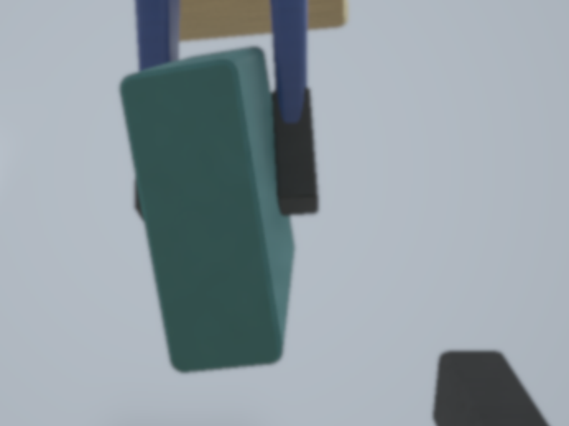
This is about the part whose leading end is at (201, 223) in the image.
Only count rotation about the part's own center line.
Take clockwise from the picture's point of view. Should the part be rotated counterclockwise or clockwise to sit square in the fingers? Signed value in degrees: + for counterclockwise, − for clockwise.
-4
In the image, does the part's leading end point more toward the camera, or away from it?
toward
